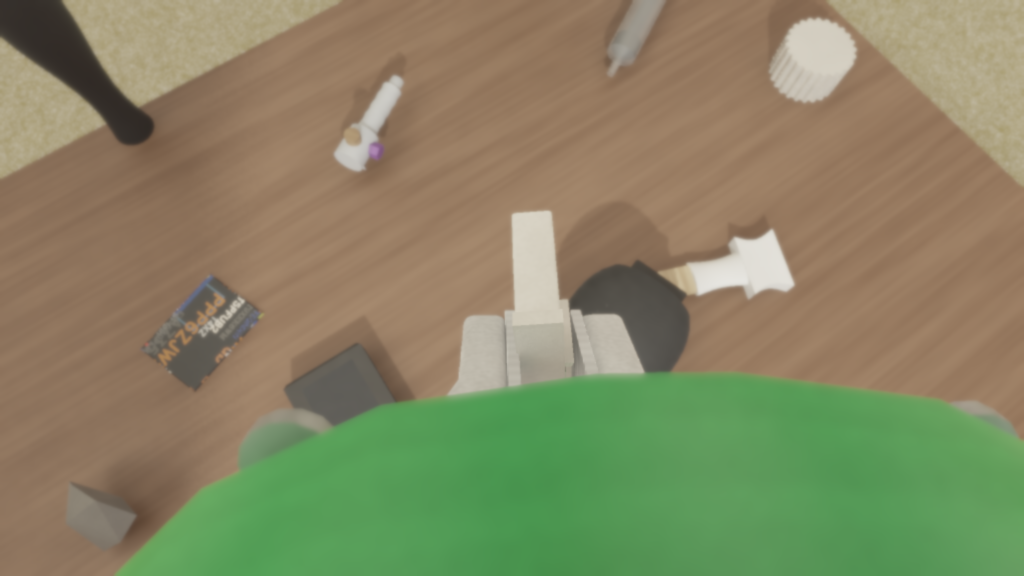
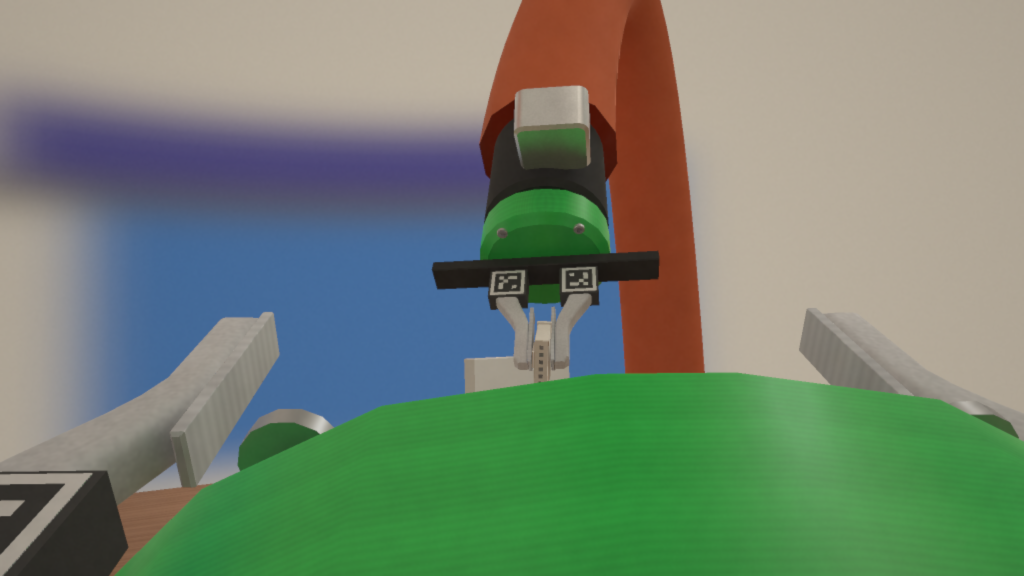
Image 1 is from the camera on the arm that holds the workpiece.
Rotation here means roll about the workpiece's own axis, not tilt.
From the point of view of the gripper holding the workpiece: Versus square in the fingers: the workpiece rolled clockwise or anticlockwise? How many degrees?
anticlockwise, 5 degrees

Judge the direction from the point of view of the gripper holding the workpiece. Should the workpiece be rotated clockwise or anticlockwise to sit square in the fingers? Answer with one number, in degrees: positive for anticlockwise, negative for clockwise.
-5
